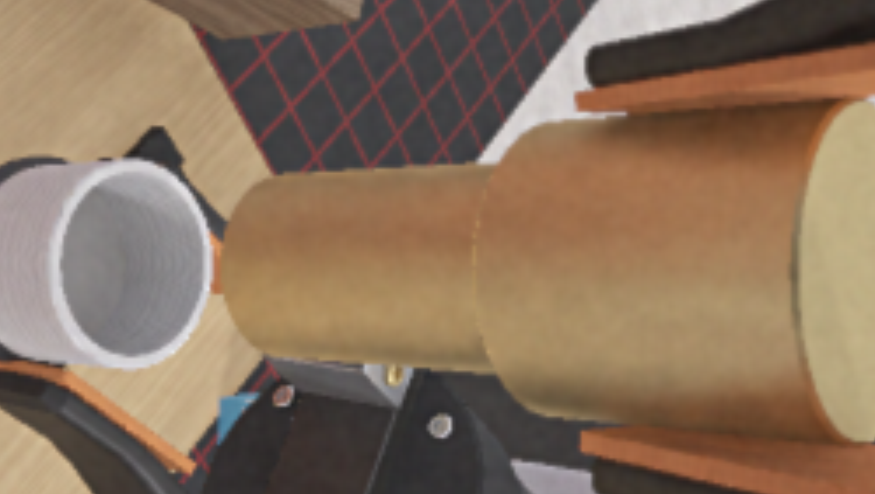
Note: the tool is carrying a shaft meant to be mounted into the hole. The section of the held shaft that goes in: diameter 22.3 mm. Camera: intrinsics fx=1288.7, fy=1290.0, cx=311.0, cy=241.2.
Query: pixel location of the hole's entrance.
(136, 264)

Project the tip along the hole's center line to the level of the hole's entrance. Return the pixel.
(136, 264)

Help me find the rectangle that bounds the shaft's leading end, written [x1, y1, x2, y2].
[220, 174, 347, 356]

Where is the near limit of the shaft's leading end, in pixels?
(220, 264)

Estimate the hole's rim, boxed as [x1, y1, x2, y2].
[60, 171, 204, 356]

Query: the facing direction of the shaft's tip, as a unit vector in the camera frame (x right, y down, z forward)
[-0.73, 0.01, 0.68]

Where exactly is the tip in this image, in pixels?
(287, 265)

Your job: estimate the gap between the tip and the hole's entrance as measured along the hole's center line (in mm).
28.8 mm

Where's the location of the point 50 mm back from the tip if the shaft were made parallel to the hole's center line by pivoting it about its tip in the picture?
(663, 269)
